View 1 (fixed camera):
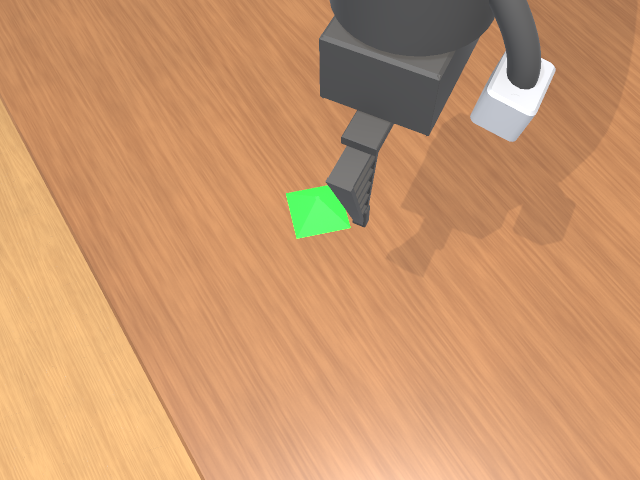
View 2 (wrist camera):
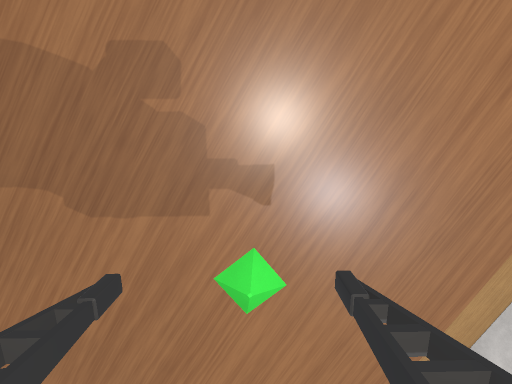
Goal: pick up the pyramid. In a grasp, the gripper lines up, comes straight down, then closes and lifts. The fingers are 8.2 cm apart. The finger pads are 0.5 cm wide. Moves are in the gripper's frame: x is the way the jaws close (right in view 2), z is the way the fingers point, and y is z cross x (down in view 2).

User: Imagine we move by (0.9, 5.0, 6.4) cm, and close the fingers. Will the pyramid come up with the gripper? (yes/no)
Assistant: no

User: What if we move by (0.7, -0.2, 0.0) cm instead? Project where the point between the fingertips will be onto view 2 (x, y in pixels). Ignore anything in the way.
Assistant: (248, 275)

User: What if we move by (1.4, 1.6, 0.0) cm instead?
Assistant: (265, 317)

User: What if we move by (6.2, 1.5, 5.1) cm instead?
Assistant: (340, 255)

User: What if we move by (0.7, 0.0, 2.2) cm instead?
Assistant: (247, 254)
